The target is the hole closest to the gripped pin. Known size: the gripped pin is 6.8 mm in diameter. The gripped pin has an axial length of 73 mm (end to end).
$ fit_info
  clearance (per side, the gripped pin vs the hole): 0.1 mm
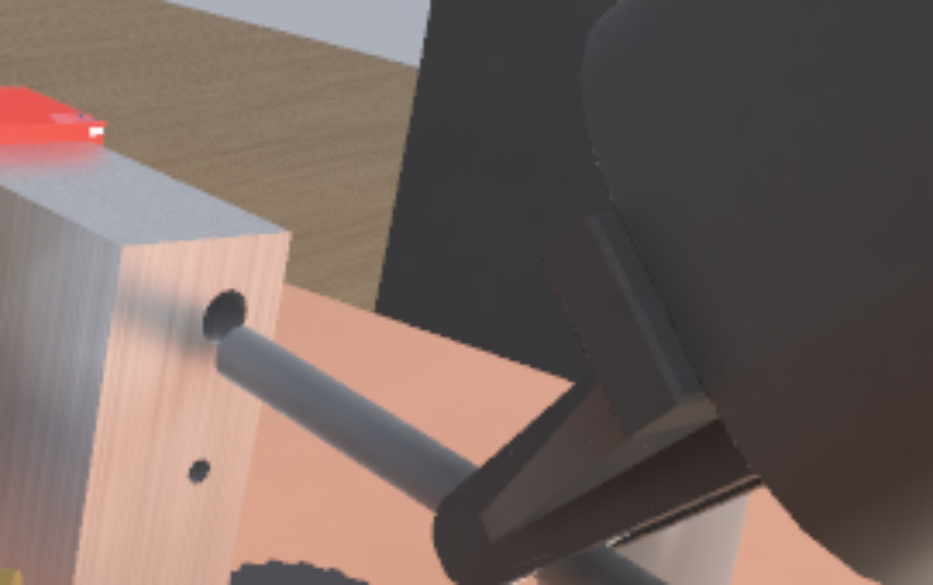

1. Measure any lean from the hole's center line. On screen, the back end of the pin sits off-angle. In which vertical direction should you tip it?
Up

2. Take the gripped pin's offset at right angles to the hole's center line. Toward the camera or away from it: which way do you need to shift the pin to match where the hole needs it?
Toward

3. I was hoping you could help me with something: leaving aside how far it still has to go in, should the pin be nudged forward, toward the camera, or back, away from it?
forward

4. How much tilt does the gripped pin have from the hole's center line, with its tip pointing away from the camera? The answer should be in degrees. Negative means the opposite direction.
-2

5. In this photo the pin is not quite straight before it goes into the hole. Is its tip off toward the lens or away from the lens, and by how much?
Toward the lens, 2°
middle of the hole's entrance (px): [225, 316]
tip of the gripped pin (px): [236, 351]
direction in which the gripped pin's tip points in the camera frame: [-0.59, -0.42, 0.69]
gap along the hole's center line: 3.1 mm
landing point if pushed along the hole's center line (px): [220, 343]
